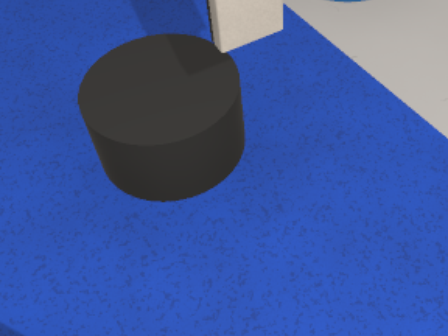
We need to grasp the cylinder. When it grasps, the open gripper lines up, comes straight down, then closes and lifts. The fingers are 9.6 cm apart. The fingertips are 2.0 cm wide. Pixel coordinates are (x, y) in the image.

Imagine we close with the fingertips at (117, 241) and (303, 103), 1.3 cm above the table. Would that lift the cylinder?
No.
